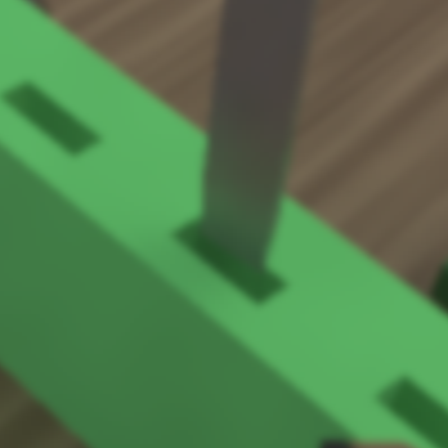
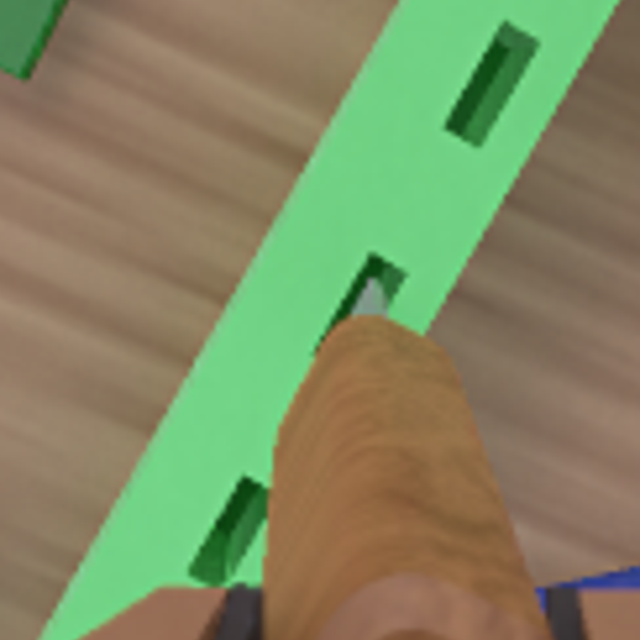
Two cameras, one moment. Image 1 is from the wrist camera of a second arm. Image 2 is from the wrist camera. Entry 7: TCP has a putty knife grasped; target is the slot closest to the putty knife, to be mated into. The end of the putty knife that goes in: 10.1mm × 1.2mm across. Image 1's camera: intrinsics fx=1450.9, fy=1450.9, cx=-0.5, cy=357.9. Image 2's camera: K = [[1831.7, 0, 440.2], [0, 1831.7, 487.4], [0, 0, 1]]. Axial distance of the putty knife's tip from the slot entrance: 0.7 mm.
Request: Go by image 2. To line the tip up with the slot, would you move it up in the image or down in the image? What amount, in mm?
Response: Down, 0.2 mm
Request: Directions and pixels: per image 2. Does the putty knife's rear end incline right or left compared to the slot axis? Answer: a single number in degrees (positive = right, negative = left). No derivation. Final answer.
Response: -1
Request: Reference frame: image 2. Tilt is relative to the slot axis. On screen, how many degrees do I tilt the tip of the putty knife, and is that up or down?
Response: 3°, down
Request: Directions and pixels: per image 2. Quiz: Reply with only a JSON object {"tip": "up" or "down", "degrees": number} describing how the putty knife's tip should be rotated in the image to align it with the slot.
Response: {"tip": "down", "degrees": 3}
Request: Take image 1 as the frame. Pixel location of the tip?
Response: (232, 251)
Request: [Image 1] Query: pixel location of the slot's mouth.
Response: (228, 259)
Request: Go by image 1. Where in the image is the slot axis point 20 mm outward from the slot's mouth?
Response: (260, 123)
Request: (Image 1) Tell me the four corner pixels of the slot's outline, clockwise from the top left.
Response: (168, 234), (200, 214), (290, 284), (258, 306)
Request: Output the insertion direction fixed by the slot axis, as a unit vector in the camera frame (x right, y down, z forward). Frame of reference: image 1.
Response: [-0.04, 0.63, 0.77]
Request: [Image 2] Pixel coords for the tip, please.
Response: (354, 313)
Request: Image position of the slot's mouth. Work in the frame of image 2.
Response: (359, 314)
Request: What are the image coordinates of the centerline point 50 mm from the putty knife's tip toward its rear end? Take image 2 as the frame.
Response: (365, 410)
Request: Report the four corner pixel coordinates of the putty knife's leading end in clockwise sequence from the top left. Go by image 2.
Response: (370, 277), (375, 280), (339, 349), (334, 346)
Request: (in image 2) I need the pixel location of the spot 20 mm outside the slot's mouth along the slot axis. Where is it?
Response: (366, 335)
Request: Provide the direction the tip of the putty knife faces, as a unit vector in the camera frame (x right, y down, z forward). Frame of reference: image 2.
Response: [-0.06, -0.26, 0.96]
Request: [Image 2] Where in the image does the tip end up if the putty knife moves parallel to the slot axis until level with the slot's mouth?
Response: (354, 312)
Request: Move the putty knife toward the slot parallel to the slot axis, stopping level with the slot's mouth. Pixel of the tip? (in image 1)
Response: (231, 256)
